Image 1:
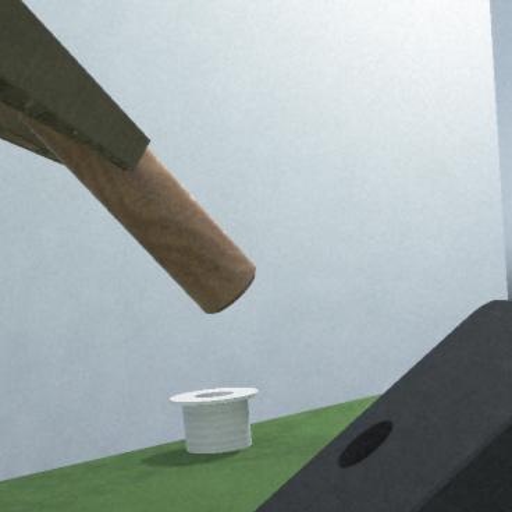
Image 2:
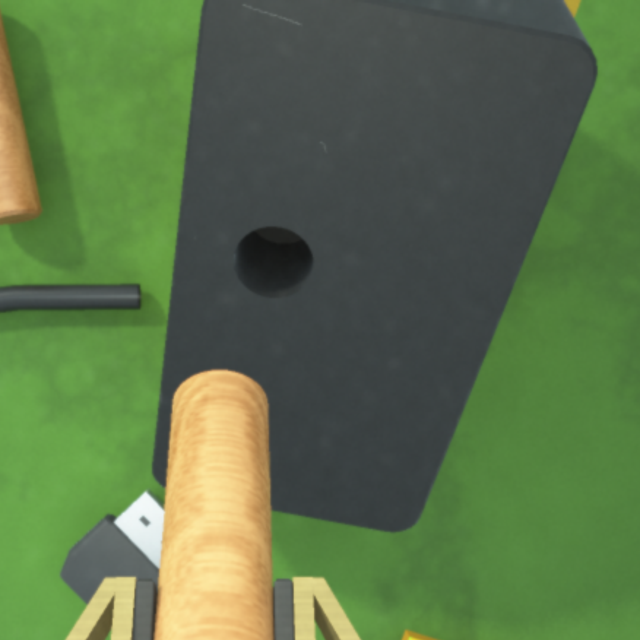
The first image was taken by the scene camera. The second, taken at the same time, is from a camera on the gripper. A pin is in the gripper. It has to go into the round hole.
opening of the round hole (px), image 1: x=365, y=444
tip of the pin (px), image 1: x=232, y=292
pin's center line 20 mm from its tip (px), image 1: x=161, y=215
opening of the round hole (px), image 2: x=273, y=263
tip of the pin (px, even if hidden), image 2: x=220, y=401
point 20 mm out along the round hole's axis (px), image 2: x=262, y=327
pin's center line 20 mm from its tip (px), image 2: x=217, y=512
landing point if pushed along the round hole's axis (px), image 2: x=250, y=261
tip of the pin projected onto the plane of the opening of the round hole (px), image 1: x=357, y=442
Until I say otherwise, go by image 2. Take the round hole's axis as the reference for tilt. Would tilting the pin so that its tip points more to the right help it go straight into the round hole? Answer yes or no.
yes
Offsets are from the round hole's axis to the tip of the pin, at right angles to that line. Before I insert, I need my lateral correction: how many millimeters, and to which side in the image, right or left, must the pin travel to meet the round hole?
3.9 mm, right
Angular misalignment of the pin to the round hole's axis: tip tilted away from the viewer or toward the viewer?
toward
